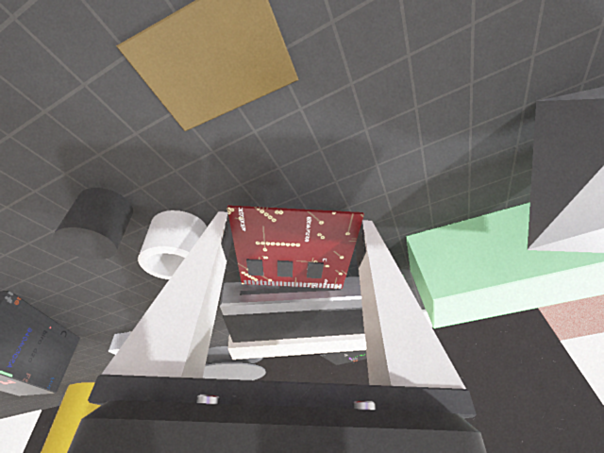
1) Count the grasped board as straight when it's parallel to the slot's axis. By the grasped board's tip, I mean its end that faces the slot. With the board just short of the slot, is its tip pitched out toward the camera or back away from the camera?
Out toward the camera

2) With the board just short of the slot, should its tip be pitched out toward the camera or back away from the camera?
Back away from the camera

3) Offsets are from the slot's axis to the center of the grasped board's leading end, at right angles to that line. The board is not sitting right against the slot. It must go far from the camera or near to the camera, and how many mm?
Near to the camera, by 1.4 mm.

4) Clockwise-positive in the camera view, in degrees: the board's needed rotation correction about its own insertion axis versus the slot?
-6°
